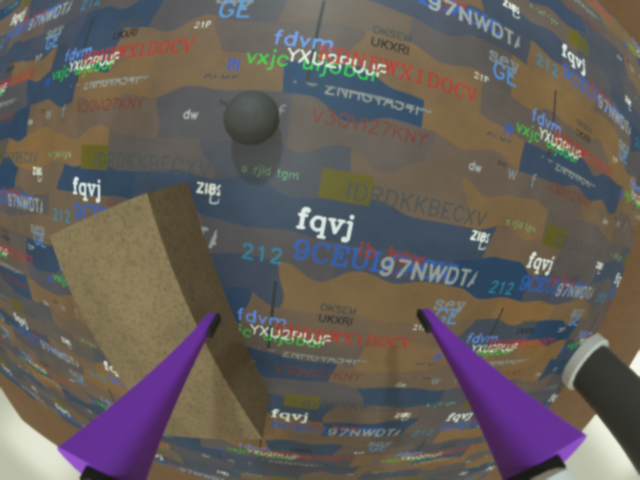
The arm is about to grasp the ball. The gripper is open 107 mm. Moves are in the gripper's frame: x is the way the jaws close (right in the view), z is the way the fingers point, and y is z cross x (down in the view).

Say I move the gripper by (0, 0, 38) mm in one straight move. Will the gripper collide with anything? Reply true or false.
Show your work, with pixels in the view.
Path of the gripper's tip: (318, 317) to (318, 285)
Height above the table: 57 mm to 19 mm
Nothing is in the way.
Answer: false

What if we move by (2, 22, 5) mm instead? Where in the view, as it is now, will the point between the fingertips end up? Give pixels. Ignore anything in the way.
(322, 343)

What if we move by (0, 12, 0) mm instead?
(319, 335)

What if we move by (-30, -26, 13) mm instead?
(261, 263)

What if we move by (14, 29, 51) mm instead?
(337, 311)

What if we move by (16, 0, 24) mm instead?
(344, 295)

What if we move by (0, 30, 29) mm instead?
(319, 331)

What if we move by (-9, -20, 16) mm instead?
(301, 271)
